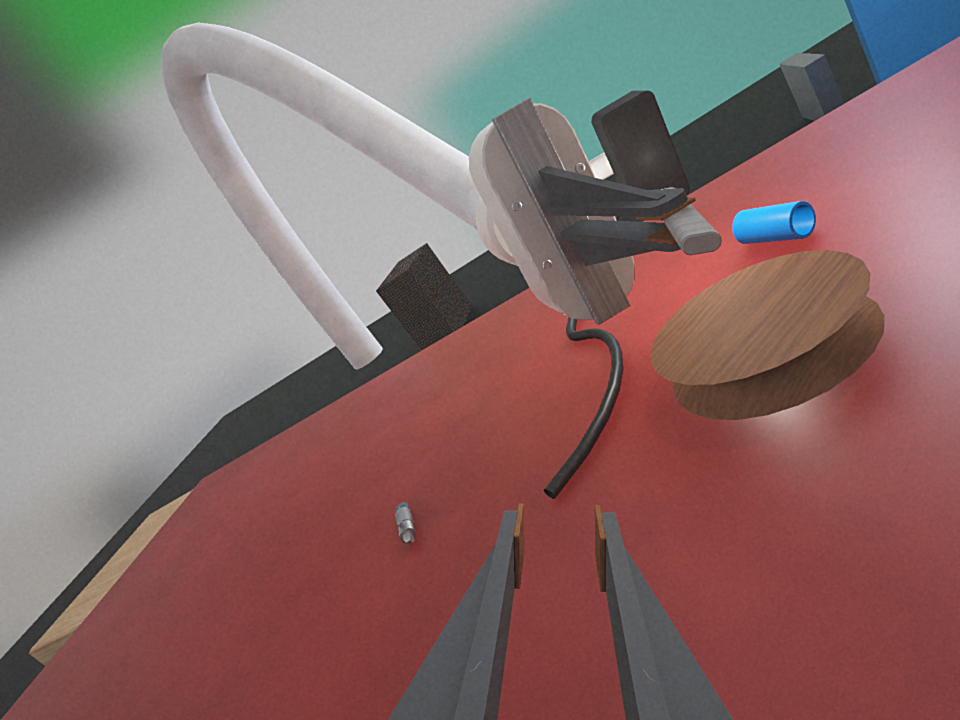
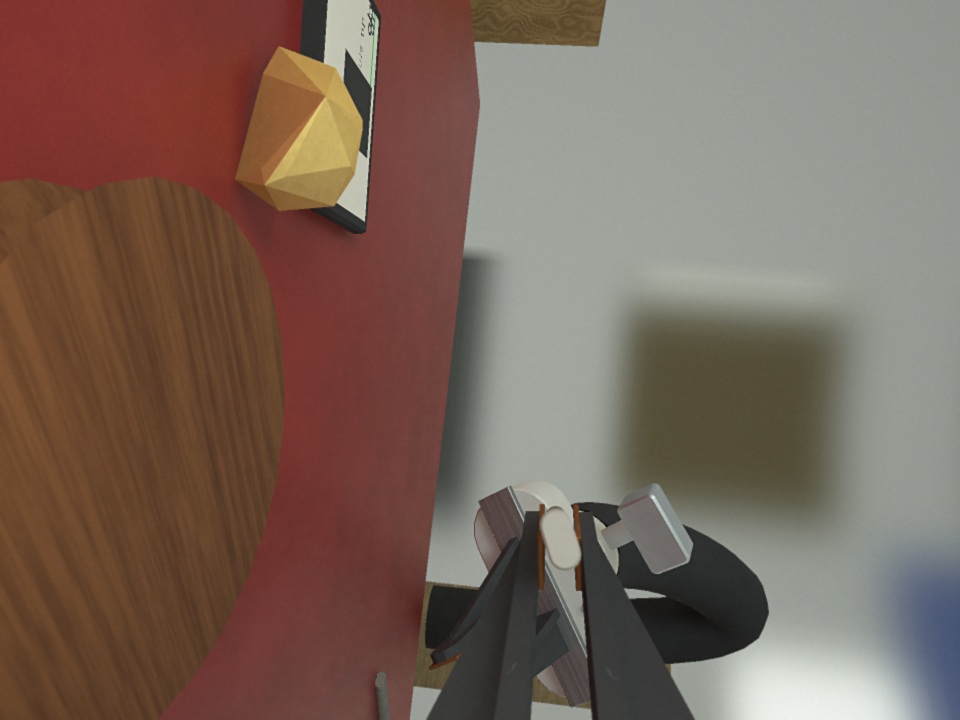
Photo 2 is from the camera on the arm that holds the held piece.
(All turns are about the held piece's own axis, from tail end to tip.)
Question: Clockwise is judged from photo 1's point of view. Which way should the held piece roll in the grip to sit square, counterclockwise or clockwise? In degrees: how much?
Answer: 17° counterclockwise
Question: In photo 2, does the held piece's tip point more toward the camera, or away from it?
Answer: away
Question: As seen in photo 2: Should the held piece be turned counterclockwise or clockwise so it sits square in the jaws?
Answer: clockwise
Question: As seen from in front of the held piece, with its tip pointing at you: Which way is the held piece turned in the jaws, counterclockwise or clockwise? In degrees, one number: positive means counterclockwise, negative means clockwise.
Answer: -17
